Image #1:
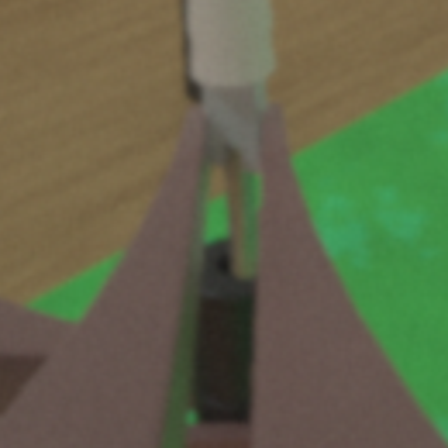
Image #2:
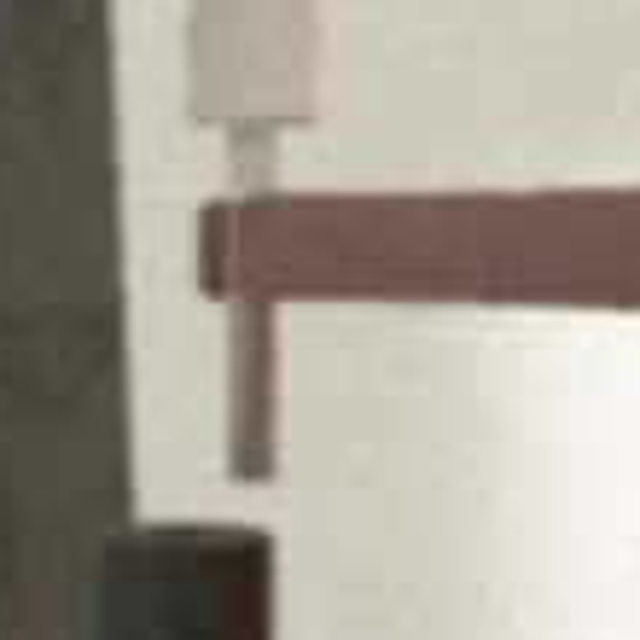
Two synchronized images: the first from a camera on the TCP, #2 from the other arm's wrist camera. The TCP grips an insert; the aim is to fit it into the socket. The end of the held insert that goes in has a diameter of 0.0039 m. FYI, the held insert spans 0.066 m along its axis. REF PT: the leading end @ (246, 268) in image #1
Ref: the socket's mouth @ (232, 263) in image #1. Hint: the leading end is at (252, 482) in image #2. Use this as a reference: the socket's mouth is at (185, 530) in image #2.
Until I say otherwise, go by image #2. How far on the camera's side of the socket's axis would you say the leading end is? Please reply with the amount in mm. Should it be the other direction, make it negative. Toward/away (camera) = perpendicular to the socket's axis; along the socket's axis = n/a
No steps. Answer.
-4

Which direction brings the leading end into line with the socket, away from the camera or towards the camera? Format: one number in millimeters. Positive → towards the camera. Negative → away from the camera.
4
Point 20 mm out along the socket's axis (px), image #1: (221, 122)
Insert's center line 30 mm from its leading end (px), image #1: (231, 45)
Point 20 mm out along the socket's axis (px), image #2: (186, 254)
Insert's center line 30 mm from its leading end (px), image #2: (251, 83)
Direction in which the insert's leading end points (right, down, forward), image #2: [0.00, 1.00, -0.09]
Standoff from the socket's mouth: 3 mm
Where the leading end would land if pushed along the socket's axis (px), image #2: (252, 523)
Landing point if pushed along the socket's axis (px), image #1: (247, 290)

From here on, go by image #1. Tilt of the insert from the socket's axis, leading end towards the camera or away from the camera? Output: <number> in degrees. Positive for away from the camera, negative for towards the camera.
0

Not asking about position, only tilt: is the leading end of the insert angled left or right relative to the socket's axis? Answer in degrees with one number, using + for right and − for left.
0
